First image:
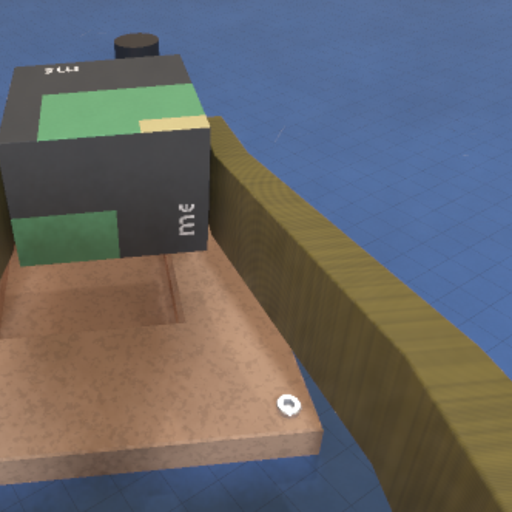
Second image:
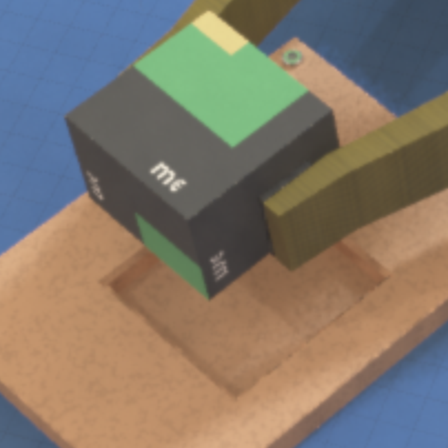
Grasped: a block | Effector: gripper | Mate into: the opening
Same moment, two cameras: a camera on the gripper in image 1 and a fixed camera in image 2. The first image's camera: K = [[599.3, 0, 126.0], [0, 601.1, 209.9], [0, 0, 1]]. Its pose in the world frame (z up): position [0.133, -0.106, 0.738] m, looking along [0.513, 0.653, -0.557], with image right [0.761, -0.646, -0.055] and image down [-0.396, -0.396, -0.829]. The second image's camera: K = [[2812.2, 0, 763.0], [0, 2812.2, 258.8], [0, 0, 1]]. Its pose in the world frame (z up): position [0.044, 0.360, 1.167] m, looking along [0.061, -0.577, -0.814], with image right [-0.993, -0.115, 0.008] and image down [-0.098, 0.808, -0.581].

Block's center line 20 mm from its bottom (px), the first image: x=103, y=134
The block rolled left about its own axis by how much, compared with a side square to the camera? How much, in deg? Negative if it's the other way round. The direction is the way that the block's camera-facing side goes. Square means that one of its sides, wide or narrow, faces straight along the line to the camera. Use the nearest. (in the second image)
-29.7
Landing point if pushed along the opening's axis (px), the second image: x=232, y=249
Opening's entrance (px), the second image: x=245, y=277
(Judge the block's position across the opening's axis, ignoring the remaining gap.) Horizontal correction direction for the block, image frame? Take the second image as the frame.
right
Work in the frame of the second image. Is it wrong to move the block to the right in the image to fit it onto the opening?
No
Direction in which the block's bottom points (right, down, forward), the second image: [-0.01, 0.58, 0.81]
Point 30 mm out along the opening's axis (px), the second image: x=226, y=200
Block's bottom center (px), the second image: x=219, y=195
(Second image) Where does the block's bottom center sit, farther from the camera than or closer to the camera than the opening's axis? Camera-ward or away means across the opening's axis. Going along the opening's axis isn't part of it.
Farther
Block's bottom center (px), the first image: x=109, y=207
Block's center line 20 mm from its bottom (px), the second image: x=205, y=141
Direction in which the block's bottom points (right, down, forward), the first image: [0.06, 0.83, 0.56]
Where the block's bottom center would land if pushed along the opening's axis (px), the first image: x=115, y=272
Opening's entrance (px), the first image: x=84, y=267
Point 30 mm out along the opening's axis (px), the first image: x=73, y=172
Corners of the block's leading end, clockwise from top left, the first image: x=31, y=172, x=180, y=160, x=207, y=251, x=20, y=267
